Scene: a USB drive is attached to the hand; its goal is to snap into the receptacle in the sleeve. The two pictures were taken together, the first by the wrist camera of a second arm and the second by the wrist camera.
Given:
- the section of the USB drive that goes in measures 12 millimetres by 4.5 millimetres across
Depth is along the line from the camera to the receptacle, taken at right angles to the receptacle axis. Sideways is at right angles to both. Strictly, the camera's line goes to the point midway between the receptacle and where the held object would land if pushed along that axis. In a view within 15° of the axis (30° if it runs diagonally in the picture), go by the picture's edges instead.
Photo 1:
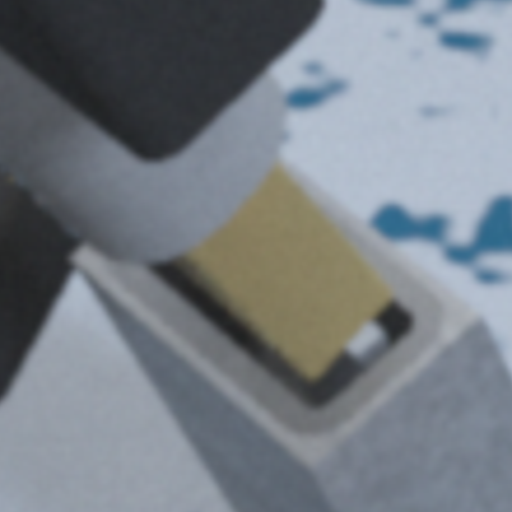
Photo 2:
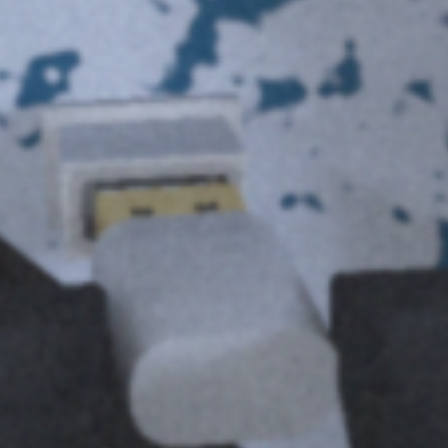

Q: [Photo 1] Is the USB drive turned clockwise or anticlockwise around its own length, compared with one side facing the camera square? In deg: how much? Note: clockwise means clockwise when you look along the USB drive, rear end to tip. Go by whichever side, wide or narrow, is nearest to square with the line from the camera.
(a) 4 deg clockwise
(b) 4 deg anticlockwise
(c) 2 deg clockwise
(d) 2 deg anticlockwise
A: b
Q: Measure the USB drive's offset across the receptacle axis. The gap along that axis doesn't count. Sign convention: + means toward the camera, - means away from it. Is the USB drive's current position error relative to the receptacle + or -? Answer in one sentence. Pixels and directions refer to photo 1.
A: The error is +.
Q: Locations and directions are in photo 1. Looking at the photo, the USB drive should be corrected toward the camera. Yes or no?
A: No
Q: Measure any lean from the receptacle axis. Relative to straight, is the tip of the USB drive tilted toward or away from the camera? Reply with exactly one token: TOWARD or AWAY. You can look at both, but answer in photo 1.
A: AWAY
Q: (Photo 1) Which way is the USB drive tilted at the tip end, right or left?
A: Right
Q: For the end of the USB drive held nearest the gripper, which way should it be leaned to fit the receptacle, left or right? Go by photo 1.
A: right
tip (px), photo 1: [258, 254]
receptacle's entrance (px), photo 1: [270, 285]
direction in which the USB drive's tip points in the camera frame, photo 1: [0.28, 0.52, 0.81]
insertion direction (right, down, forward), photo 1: [0.22, 0.66, 0.72]
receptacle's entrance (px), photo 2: [155, 207]
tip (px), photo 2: [165, 212]
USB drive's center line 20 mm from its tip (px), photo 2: [200, 299]
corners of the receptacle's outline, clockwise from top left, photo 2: [80, 181], [228, 173], [231, 233], [83, 241]
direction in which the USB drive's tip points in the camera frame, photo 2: [-0.15, -0.34, 0.93]
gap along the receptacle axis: 2.6 mm
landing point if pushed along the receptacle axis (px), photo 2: [164, 206]
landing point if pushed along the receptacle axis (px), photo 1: [281, 294]
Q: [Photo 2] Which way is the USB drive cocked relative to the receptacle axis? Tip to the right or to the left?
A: left
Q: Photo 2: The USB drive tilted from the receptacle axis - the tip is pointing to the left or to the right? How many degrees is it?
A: 5 deg left
